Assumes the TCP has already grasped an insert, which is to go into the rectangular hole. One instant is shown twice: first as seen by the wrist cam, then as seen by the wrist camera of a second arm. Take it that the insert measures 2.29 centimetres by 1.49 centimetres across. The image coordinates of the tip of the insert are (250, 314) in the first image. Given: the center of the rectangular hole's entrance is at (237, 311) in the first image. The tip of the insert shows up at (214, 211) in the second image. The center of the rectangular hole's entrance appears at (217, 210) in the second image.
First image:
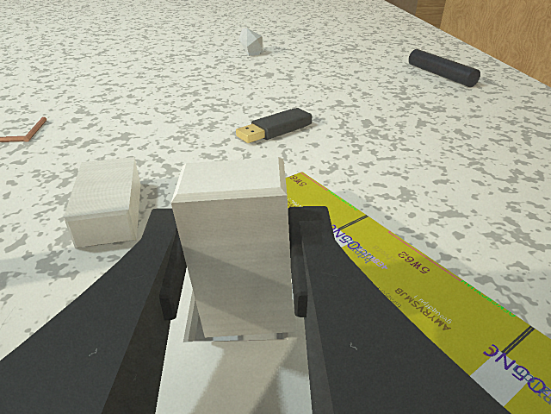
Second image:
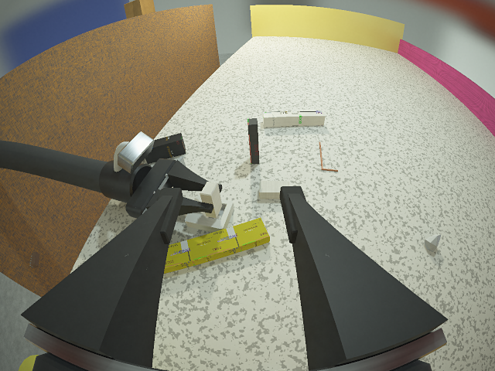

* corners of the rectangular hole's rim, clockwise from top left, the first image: (195, 289), (281, 287), (284, 336), (187, 339)
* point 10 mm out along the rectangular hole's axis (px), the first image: (235, 286)
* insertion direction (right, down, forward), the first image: [0.00, 0.81, 0.58]
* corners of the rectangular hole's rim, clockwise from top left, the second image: (214, 202), (226, 204), (220, 219), (208, 216)
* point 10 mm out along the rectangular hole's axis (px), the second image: (216, 205)
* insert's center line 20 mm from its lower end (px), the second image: (212, 201)
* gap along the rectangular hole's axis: 2 mm
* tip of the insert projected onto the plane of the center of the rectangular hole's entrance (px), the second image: (214, 212)
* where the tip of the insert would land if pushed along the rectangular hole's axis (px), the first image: (250, 319)

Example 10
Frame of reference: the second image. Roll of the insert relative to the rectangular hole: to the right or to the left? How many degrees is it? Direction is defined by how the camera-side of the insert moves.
0 deg

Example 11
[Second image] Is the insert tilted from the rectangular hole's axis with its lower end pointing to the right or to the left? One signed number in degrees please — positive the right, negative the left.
-2

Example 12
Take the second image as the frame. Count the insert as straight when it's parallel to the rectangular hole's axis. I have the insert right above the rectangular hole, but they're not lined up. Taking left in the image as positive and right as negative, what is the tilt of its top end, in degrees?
-2°

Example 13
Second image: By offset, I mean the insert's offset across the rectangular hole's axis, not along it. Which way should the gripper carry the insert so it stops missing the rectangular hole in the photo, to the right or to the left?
It should carry it to the right.

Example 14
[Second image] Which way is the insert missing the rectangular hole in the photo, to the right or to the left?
It's missing it to the left.

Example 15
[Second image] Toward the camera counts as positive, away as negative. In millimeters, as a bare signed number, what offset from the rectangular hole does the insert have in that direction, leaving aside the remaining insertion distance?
2

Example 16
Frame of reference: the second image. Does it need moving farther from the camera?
Yes.

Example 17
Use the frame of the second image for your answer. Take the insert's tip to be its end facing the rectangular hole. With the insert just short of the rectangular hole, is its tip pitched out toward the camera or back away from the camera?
Out toward the camera

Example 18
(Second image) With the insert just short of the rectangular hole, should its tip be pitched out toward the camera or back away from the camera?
Back away from the camera

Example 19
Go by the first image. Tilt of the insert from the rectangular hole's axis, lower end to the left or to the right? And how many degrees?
right, 4 deg

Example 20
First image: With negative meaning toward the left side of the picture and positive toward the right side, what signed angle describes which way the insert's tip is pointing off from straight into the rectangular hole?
+4°

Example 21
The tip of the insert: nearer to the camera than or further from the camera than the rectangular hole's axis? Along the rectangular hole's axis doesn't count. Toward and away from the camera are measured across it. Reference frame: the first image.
nearer

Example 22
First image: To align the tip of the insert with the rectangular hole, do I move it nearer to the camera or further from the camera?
further
